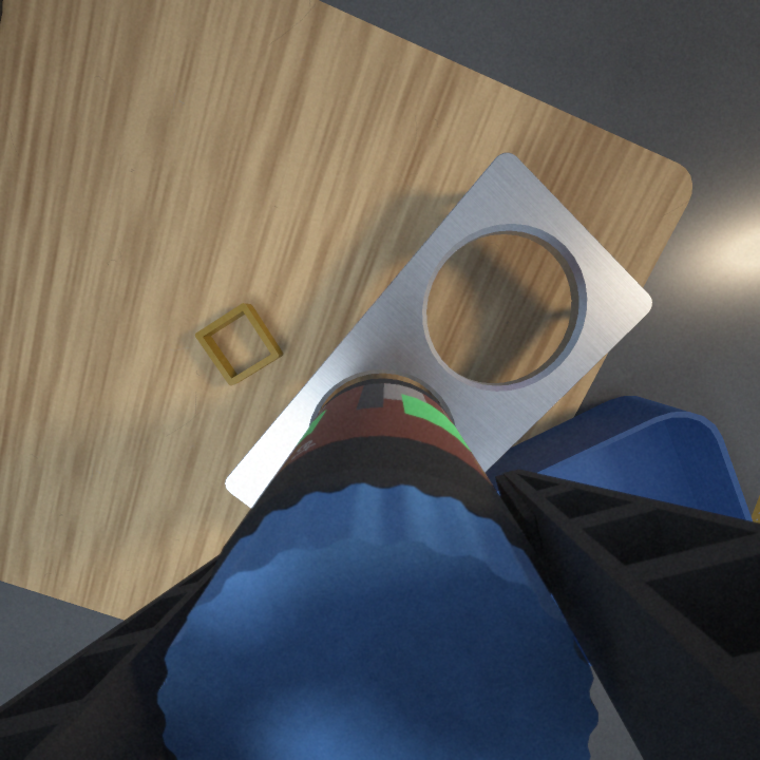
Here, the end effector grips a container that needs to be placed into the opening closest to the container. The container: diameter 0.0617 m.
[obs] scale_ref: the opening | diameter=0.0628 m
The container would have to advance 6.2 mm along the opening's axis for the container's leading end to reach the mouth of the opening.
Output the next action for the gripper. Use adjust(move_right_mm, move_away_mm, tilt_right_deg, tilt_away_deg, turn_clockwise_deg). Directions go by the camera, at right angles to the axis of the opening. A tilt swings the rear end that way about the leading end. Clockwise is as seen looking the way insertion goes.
adjust(-0.4, 0.3, 0, 0, 0)
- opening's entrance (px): (381, 443)
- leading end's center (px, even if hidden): (382, 448)
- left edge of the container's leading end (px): (315, 447)
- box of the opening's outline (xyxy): [311, 374, 451, 506]
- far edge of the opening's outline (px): (381, 506)
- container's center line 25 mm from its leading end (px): (381, 478)
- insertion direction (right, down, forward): [0.01, -0.19, 0.98]
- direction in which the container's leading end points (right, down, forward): [0.02, -0.19, 0.98]
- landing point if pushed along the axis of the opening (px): (382, 442)
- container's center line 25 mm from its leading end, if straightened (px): (382, 478)
